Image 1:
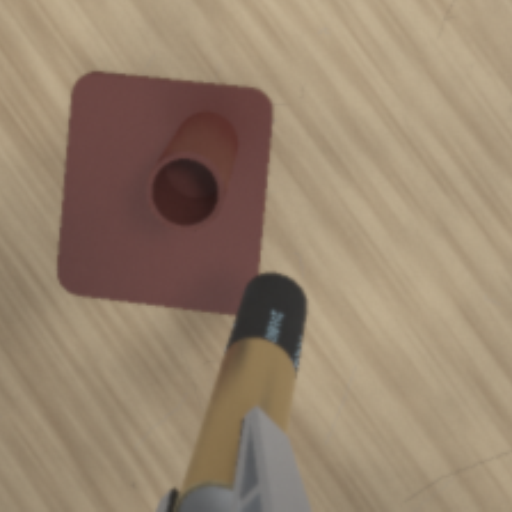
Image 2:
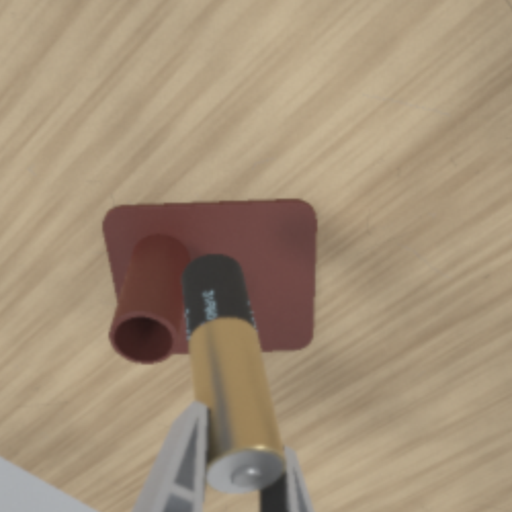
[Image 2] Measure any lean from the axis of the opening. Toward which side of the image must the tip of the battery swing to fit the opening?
Right
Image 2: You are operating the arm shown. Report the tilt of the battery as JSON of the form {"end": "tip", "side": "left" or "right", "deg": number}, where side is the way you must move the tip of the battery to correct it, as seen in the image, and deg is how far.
{"end": "tip", "side": "right", "deg": 10.0}
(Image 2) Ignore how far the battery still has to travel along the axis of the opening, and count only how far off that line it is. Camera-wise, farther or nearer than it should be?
Nearer
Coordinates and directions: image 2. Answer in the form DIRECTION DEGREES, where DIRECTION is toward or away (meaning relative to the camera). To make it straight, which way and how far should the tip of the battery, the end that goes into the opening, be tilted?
away 4.8
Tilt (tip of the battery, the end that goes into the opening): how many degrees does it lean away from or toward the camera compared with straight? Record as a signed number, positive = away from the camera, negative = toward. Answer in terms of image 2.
-4.8°
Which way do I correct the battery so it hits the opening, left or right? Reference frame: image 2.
left
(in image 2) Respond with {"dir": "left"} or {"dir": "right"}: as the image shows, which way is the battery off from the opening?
{"dir": "right"}
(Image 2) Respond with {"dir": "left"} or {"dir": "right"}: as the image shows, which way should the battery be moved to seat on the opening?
{"dir": "left"}
